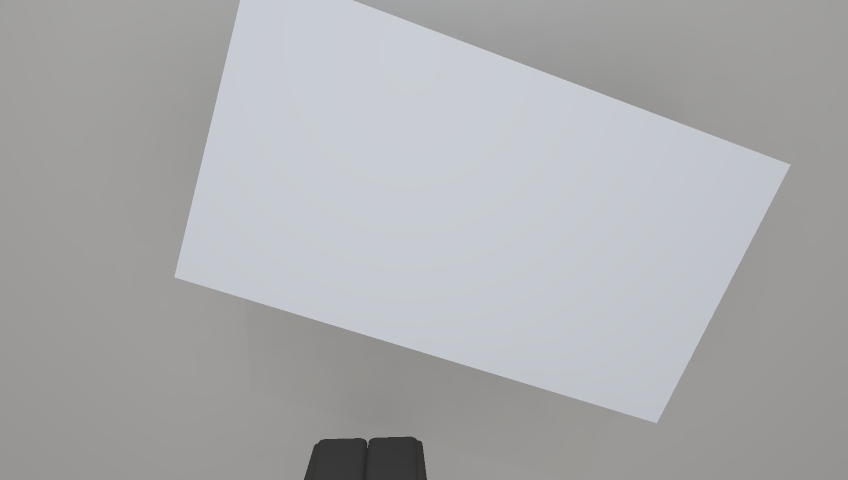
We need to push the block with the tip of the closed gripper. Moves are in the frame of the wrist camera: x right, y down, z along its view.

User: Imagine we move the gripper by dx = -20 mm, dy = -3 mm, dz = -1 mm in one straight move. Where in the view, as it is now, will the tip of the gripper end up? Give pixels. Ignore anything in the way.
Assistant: (272, 449)

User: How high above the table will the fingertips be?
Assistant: 15 mm

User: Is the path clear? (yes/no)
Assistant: yes
